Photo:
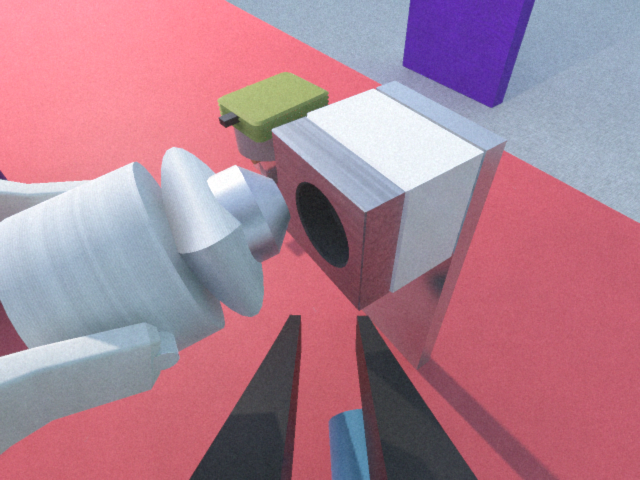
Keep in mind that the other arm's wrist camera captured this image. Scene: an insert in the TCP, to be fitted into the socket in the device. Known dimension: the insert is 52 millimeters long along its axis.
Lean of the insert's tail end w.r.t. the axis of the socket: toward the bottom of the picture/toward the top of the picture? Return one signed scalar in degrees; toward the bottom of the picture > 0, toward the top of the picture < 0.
1

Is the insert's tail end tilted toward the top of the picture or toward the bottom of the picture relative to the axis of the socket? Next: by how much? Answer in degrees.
Down, 1°

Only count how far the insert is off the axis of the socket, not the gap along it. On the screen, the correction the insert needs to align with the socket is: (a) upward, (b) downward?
(b) downward

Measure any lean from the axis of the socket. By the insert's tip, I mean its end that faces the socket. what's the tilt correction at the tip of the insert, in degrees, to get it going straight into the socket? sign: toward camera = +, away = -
-13°

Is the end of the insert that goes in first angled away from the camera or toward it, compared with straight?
toward

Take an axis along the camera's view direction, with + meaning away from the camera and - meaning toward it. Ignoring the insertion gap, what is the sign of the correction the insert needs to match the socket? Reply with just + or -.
+
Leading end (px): (280, 198)
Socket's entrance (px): (320, 225)
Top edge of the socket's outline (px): (301, 185)
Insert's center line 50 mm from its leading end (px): (75, 298)
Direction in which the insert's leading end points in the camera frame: [0.88, -0.45, 0.15]
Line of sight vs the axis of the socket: 67°
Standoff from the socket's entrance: 10.8 mm
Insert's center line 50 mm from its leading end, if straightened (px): (55, 300)
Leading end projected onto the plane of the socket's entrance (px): (318, 181)
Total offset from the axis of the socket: 15.2 mm
